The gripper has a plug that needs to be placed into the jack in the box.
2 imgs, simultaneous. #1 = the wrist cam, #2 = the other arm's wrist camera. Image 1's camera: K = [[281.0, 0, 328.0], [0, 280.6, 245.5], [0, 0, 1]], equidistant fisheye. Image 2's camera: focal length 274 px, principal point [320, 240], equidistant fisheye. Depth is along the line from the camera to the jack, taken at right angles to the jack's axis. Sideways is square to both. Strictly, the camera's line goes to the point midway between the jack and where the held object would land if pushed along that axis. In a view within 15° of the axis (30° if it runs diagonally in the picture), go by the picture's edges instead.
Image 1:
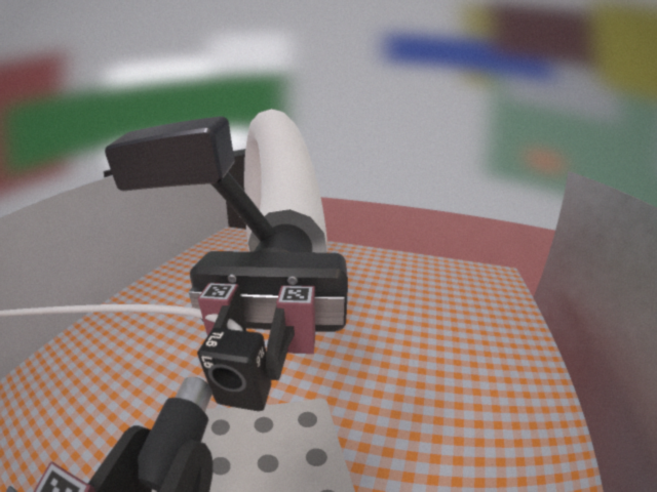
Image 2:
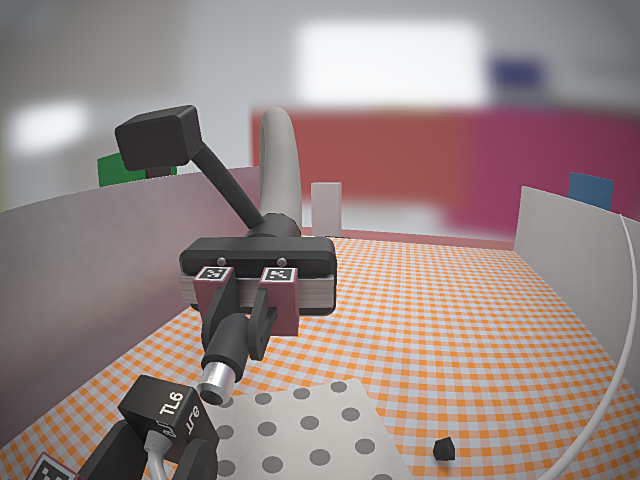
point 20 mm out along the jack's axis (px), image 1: [208, 419]
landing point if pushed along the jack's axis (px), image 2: [206, 409]
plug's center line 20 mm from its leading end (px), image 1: [180, 425]
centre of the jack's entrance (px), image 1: [226, 378]

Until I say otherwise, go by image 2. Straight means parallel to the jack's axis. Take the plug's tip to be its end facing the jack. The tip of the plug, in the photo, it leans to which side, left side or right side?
right

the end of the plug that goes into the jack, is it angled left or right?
right
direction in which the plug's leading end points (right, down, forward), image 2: [0.01, 0.33, -0.94]
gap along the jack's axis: 5.0 mm
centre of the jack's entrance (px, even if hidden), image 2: [179, 401]
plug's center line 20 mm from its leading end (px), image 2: [225, 359]
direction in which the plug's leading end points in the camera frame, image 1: [0.00, -0.36, 0.93]
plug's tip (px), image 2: [211, 398]
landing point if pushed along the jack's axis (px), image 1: [204, 375]
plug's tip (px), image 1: [199, 384]
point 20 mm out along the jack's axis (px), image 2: [200, 363]
